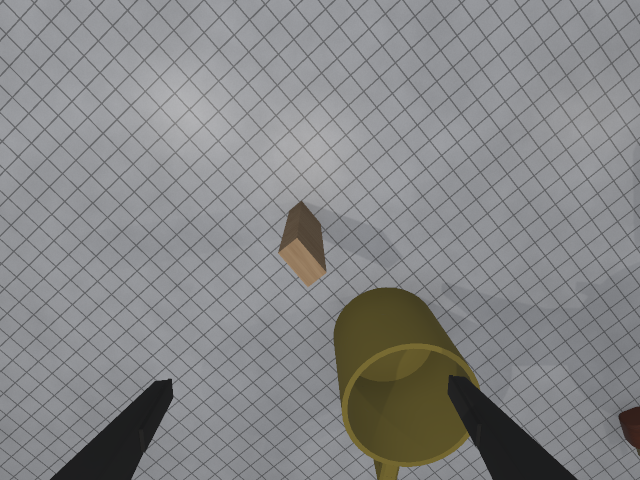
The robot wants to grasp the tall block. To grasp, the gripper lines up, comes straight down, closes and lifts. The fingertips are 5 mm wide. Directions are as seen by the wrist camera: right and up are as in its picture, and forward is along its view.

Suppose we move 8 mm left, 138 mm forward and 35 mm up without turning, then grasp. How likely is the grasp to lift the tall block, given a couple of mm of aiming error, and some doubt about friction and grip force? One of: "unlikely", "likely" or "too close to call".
too close to call

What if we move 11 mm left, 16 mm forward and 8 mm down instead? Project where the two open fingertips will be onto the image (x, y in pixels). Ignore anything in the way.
(153, 395) and (390, 391)

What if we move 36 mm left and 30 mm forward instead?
(87, 354) and (301, 351)

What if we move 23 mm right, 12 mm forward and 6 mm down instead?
(275, 395) and (521, 391)

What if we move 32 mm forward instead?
(208, 352) and (417, 349)
